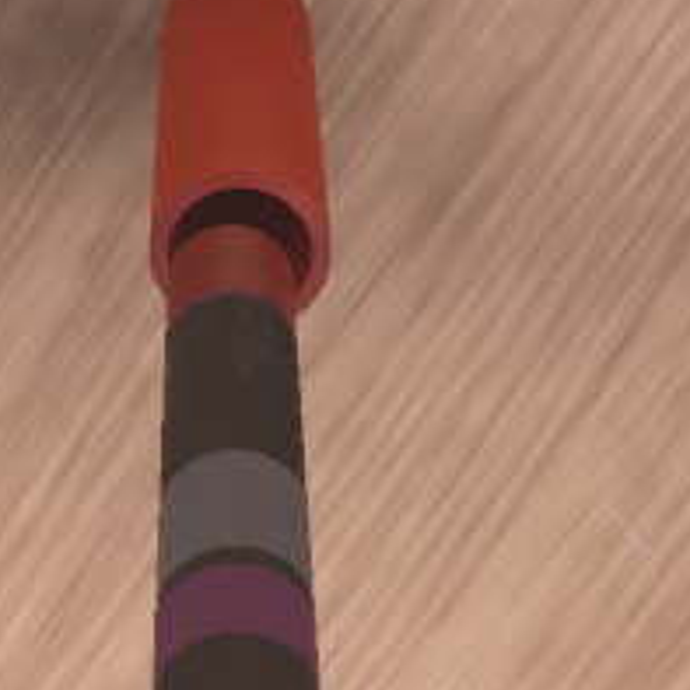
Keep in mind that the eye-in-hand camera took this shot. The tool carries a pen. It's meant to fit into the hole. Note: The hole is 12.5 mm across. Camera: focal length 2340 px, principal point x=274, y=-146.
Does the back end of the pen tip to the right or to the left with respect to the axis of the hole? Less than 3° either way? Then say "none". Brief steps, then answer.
Leading end at x=230, y=275
50 mm back along its center line: x=235, y=656
If it were straight, that would be at x=233, y=659
The difference has a component of 2.7 px to the right
At about 15.75 px/mm, that's 2.7 / 15.75 = 0.2 mm
Its back end leans asin(0.2 / 50) = 0° that way
So: none
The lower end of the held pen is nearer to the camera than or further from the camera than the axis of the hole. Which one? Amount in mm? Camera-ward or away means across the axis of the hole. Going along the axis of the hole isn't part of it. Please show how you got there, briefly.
Leading end at x=230, y=275, hole at x=240, y=253
Gap along the axis ≈ 4.5 mm
Pushed straight in, it lands at x=229, y=249
Its miss has a component of 3.6 px nearer to the camera
Scale that way ≈ 10.45 px/mm
Offset = 3.6 / 10.45 = 0.3 mm
So: nearer, 0.3 mm
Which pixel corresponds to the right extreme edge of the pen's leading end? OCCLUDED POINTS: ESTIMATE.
x=280, y=274
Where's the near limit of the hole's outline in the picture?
x=239, y=187
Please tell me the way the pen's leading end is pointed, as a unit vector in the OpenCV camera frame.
[-0.03, -0.31, 0.95]
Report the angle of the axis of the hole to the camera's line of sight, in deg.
28°
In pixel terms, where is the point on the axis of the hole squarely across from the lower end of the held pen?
x=240, y=279
